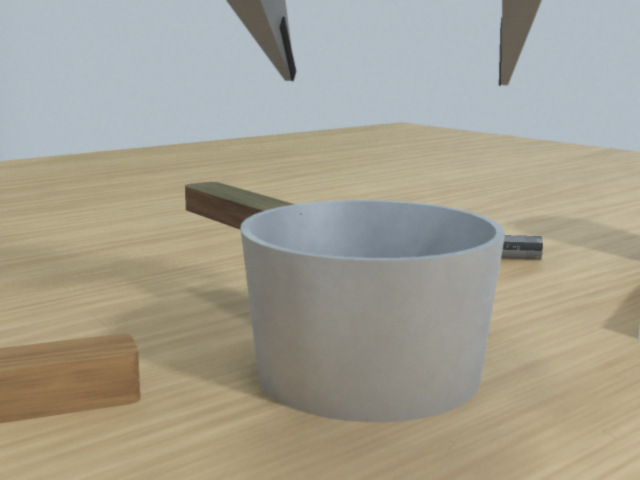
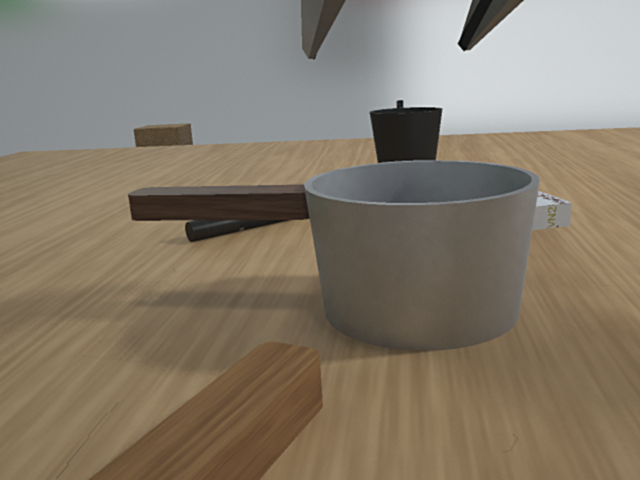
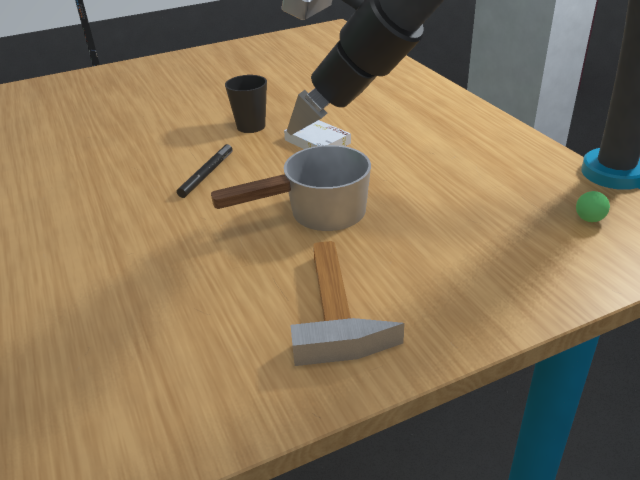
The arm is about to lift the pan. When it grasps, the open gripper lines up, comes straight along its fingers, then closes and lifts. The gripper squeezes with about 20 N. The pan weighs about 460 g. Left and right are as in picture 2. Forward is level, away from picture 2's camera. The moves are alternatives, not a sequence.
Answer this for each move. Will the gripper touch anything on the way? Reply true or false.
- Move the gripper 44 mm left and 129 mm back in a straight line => false
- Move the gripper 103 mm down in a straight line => true
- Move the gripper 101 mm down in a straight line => true
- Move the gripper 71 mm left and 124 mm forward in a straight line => false
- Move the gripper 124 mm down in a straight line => true
